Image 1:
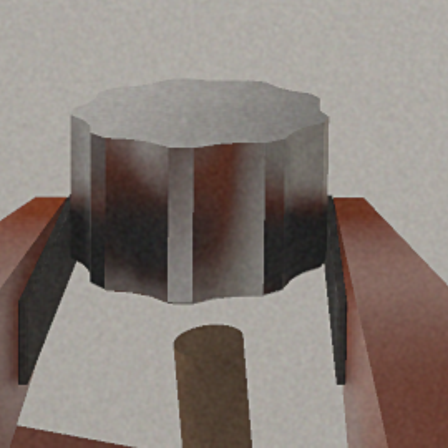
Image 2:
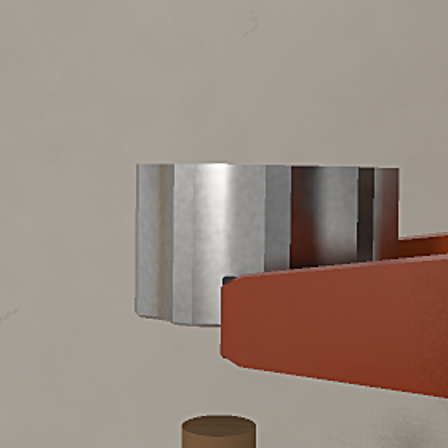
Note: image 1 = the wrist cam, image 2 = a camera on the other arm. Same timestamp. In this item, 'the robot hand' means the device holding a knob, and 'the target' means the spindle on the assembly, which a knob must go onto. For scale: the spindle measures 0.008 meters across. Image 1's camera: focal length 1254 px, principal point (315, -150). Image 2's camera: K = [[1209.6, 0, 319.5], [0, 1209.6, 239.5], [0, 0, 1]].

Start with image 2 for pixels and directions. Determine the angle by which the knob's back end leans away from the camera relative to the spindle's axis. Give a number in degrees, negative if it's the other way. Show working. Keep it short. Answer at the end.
If it were straight, the knob would be seen about 78° from end-on
It's seen about 84° from end-on
Its back end leans 84 - 78 = 6° further from the camera, so its leading end points nearer to the camera
Answer: 6
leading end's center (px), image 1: (200, 251)
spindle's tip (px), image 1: (208, 340)
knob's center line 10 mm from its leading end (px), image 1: (201, 162)
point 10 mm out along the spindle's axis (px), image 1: (201, 255)
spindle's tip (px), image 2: (218, 425)
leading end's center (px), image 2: (266, 314)
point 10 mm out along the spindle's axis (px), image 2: (219, 335)
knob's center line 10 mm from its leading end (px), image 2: (267, 221)
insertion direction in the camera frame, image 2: [-0.02, 0.99, 0.14]
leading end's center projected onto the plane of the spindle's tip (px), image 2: (264, 425)
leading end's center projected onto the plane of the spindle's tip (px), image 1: (209, 360)
